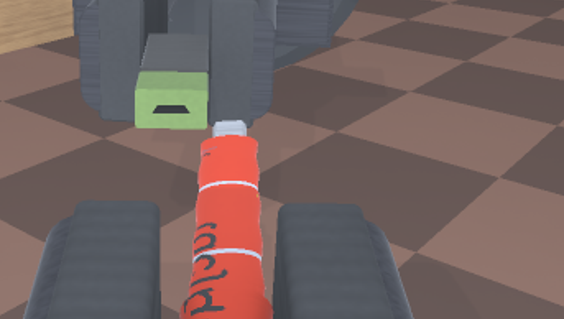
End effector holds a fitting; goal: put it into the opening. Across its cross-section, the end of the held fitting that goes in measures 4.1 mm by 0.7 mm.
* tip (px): (229, 123)
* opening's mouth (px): (171, 109)
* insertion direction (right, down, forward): [0.00, -0.30, 0.95]
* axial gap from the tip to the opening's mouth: 2.9 mm
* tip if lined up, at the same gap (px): (170, 118)
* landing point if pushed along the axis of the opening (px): (228, 113)
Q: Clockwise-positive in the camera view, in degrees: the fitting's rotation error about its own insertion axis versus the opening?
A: -6°
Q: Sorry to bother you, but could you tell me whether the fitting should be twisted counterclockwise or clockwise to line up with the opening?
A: Clockwise
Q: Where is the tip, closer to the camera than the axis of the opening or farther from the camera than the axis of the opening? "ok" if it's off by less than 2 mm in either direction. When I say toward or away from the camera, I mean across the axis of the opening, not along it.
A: ok
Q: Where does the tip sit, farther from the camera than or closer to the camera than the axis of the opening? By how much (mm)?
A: farther, 0.3 mm
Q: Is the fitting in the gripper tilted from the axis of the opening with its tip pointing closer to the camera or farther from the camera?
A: closer
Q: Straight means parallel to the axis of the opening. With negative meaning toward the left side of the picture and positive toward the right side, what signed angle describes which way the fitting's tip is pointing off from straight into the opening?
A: +2°
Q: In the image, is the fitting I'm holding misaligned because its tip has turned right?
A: Yes
